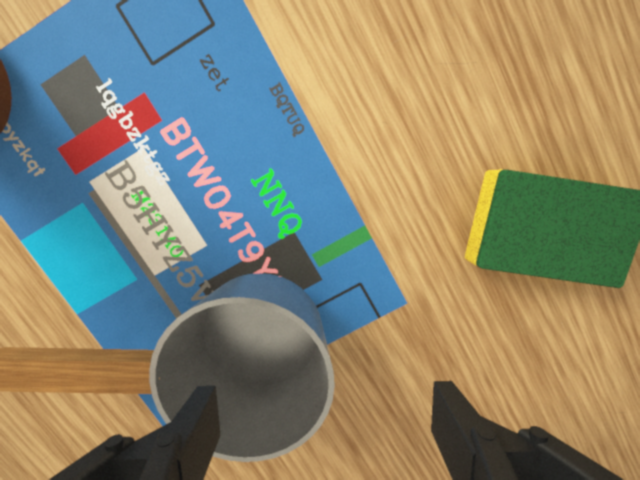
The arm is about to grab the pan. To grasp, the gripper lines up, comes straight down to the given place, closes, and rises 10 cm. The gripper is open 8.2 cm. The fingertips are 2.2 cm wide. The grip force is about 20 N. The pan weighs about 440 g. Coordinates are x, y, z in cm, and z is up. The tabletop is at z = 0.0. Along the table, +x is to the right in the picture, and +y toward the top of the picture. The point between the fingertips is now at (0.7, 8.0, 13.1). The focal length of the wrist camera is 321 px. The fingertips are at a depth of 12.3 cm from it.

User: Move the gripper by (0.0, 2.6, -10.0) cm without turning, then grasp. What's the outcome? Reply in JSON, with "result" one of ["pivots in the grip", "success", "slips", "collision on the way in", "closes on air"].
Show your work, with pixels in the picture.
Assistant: Open fingertips: (261, 270) and (383, 267)
Their height above the table: 3.1 cm
Way in: a finger hits the pan at (251, 298).
Answer: {"result": "collision on the way in"}

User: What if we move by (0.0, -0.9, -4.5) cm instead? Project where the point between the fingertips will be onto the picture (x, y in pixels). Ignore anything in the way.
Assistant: (323, 363)

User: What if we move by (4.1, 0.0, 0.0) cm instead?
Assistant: (432, 409)

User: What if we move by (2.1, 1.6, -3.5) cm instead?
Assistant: (368, 326)

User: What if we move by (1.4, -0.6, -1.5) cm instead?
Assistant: (356, 395)

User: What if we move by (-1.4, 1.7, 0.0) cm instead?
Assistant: (287, 369)

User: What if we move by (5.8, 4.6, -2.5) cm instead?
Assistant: (460, 274)

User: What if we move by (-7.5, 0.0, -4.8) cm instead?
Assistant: (180, 344)
